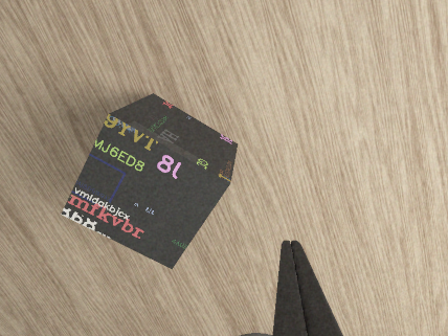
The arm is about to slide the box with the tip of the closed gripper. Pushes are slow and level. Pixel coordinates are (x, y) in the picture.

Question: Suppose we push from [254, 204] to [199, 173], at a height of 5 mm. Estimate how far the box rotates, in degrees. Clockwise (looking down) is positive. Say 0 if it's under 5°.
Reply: 0
